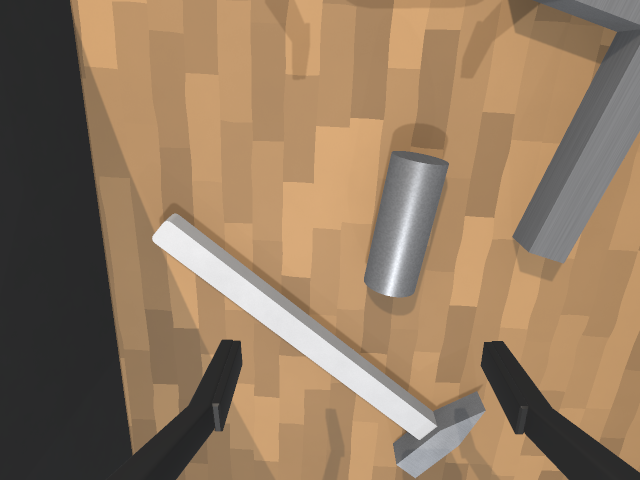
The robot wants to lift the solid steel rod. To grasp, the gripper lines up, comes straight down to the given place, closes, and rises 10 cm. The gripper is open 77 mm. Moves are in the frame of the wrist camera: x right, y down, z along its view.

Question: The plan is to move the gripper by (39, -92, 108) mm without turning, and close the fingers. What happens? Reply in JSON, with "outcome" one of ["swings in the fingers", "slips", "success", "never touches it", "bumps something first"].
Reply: {"outcome": "never touches it"}

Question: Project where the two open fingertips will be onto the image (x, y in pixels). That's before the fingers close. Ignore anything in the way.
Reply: (344, 140) and (481, 140)
